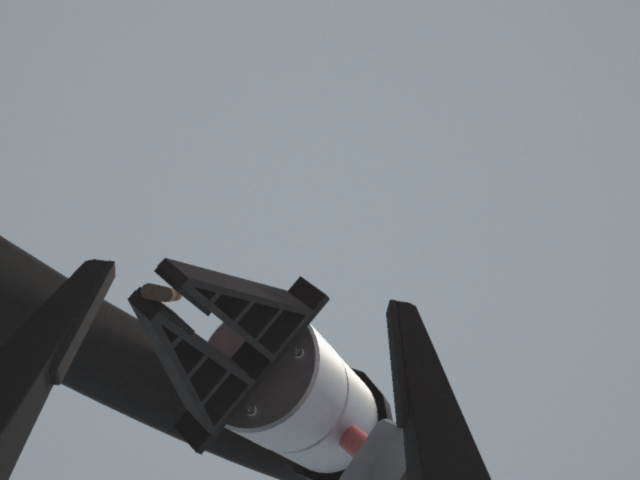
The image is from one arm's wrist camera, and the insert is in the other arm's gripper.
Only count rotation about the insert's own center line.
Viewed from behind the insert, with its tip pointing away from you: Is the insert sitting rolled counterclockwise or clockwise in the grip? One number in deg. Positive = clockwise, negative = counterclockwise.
28
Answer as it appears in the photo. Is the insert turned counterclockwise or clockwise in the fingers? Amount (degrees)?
Counterclockwise, 28°
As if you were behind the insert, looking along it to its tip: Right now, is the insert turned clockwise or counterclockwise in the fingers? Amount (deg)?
Clockwise, 28°
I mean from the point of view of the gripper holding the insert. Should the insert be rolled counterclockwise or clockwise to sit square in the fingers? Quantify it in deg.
Counterclockwise, 28°
